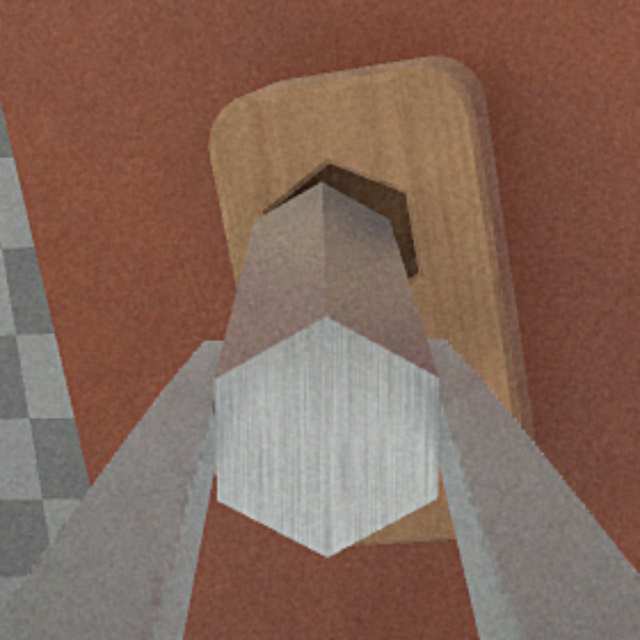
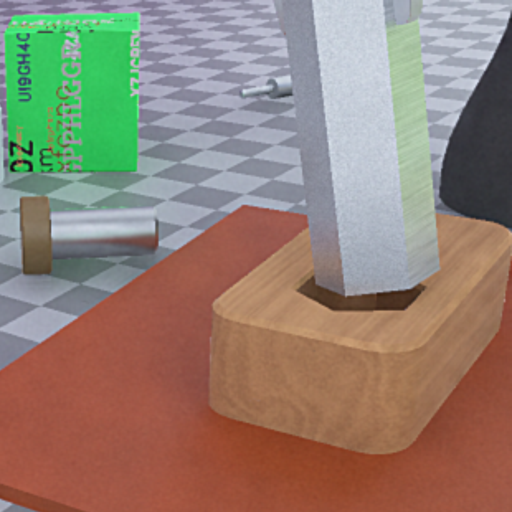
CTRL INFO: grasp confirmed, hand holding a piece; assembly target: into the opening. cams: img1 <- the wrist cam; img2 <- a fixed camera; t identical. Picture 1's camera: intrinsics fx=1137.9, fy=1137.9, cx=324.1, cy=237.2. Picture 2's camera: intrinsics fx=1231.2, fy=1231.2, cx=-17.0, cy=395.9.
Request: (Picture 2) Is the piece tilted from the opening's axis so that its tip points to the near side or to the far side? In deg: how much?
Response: near side, 5°
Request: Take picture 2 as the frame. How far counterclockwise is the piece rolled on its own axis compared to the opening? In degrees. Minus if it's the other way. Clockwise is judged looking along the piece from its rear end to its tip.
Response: -10
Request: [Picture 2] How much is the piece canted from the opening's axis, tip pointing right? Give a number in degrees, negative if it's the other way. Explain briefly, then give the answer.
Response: Tip at (376,276)
50 mm back along its center line: (355,69)
If it were straight, that would be at (399,70)
The difference has a component of 44.5 px left
At about 4.59 px/mm, that's 44.5 / 4.59 = 9.7 mm
Its rear end leans asin(9.7 / 50) = 11° that way, so its tip points right
Answer: 11
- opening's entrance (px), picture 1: (342,243)
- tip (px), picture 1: (322,258)
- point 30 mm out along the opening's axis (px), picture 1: (308,286)
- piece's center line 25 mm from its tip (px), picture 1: (323,293)
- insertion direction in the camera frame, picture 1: [0.20, -0.23, 0.95]
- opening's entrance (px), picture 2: (358,287)
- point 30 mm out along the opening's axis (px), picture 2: (370,168)
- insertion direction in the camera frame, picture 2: [0.04, 0.89, 0.46]
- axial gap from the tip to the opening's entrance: 2.9 mm
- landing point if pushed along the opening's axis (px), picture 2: (375,287)
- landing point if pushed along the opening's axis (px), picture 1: (325,254)
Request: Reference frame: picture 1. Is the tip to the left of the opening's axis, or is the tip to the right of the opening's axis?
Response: left
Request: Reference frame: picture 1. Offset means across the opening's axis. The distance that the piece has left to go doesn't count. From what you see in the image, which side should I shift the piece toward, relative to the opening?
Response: The right
